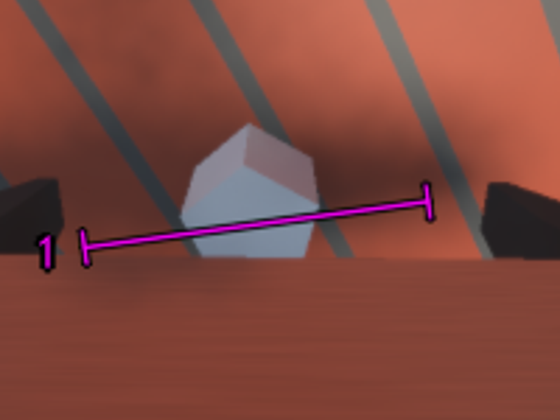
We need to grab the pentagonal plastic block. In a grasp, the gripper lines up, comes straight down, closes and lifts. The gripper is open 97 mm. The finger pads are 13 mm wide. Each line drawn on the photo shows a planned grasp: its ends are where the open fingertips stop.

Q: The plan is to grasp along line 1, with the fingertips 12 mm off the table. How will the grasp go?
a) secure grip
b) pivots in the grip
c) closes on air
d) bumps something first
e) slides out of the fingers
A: a
